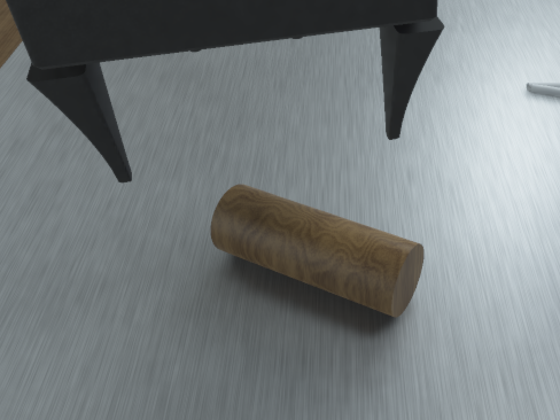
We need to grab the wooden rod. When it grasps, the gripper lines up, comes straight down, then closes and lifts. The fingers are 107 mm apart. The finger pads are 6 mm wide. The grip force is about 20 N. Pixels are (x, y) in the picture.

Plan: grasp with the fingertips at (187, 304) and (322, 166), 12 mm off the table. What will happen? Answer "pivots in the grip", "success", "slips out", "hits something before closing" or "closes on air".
success
